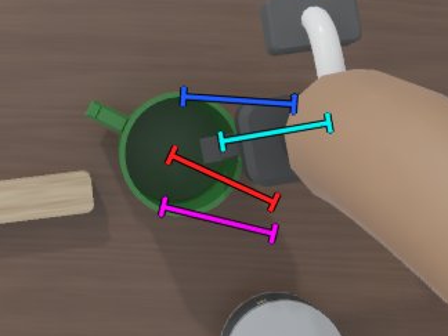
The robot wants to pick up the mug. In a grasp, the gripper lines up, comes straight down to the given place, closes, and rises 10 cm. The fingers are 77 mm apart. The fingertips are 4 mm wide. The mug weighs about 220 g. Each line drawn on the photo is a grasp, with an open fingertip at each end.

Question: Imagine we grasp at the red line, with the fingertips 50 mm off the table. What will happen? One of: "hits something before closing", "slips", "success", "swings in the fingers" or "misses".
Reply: success
